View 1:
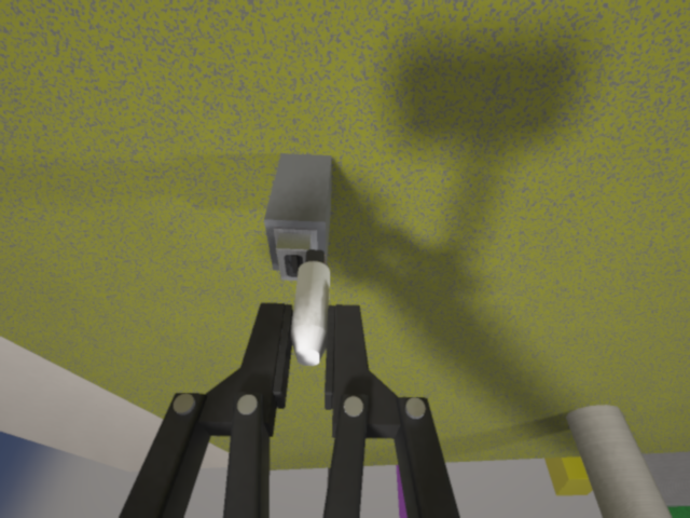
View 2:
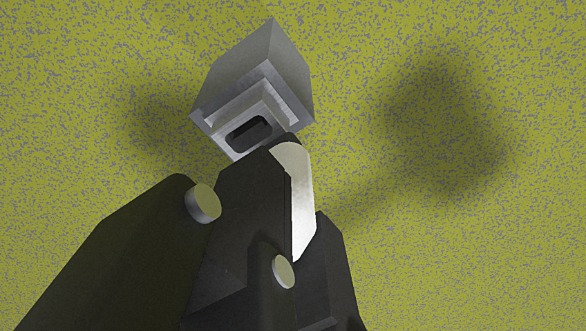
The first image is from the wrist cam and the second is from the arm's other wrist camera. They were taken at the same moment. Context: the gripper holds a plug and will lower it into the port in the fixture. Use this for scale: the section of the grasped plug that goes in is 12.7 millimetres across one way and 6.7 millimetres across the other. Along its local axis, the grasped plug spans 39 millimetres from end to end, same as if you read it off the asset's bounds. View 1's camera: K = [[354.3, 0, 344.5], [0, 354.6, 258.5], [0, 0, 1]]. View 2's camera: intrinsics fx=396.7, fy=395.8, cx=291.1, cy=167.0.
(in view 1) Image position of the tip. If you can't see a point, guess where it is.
[315, 260]
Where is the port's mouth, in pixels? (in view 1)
[294, 266]
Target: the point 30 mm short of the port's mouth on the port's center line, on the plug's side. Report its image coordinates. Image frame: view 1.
[283, 336]
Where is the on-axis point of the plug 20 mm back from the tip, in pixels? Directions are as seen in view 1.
[312, 305]
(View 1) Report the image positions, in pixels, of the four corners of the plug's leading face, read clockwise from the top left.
[305, 248], [324, 249], [324, 272], [307, 271]
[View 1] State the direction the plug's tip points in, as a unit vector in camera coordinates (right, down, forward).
[0.00, -0.74, 0.67]
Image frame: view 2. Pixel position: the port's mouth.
[248, 134]
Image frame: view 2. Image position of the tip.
[278, 149]
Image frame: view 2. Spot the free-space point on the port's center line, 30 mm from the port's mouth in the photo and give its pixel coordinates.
[236, 207]
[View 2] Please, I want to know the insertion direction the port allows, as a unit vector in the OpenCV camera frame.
[0.00, -0.56, 0.83]
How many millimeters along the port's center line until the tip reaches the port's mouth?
0.2 mm
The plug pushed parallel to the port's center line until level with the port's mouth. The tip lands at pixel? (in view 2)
[278, 149]
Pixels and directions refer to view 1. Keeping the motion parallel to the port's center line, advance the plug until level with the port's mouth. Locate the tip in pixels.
[315, 260]
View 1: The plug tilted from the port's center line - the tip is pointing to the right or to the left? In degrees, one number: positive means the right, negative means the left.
-1.1
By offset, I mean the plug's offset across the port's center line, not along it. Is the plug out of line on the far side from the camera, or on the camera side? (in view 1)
On the camera side, 4.9 mm.
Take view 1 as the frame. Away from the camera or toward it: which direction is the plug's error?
Toward the camera.
